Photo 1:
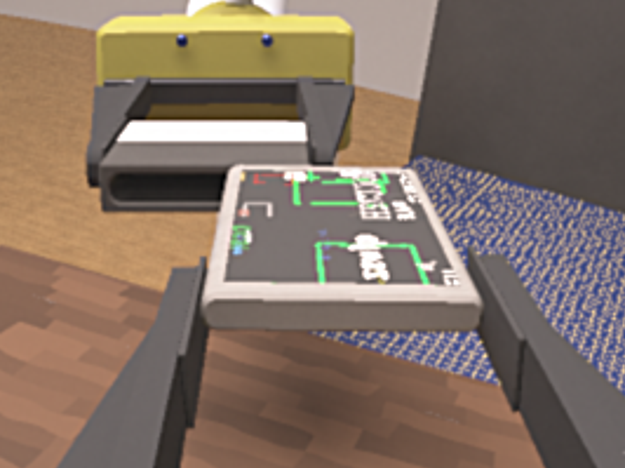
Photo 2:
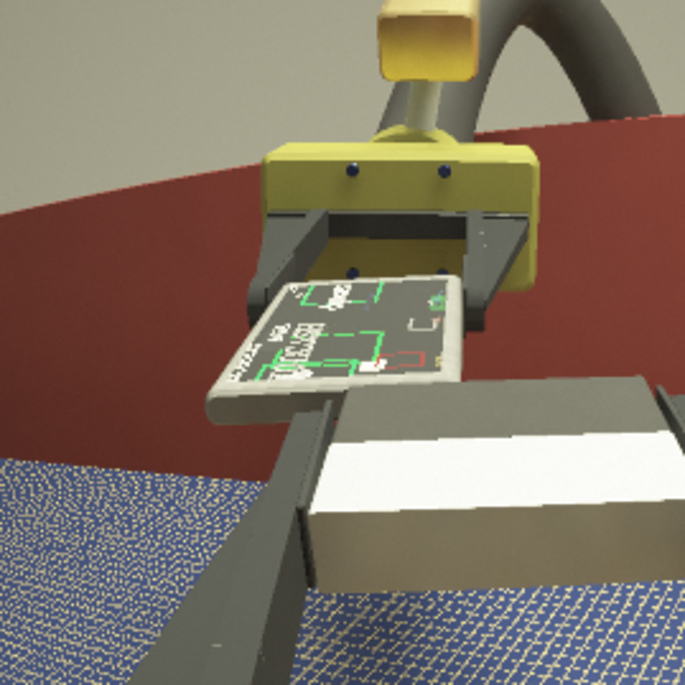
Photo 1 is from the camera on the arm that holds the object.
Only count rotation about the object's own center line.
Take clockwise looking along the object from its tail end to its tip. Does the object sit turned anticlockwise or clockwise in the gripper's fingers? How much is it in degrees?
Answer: Clockwise, 4 deg

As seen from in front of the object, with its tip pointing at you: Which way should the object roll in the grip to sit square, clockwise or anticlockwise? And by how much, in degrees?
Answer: Clockwise, 4 deg

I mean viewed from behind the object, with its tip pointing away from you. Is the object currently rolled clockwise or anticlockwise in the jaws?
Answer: Clockwise

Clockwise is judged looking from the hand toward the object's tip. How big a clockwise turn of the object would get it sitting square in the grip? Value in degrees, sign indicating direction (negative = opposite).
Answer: -4
